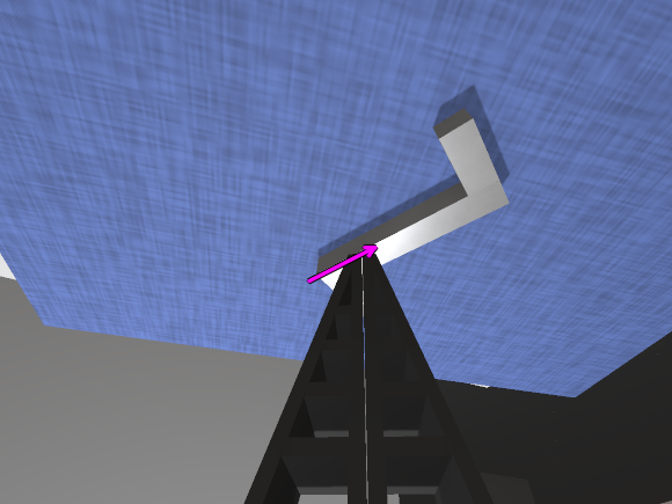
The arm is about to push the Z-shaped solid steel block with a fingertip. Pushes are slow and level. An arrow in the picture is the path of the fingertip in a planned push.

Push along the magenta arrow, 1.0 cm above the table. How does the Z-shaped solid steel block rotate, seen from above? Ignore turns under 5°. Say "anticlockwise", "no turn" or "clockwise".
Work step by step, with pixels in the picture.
The push goes from (309, 281) to (374, 247).
In the picture, it goes mostly right.
The center of mass is at (402, 233).
The push's line passes through the center of mass.
Pushing right, through the center of mass, slides it with almost no turn.
Answer: no turn
